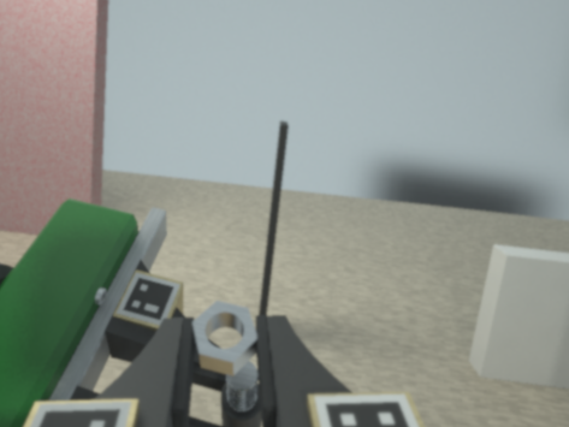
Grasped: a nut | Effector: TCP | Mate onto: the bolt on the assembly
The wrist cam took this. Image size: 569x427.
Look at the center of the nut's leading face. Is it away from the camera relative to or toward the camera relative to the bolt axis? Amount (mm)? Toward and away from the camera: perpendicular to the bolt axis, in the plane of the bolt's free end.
1.0 mm away

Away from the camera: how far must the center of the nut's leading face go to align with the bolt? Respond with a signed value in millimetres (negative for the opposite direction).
-1.0

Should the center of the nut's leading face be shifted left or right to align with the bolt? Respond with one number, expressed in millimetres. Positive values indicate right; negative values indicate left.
+3.9

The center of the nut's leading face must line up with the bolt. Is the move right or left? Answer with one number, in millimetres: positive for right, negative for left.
+3.9
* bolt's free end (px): (242, 374)
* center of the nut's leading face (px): (225, 344)
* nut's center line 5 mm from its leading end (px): (224, 333)
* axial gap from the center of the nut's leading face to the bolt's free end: 12.6 mm
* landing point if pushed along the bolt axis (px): (226, 370)
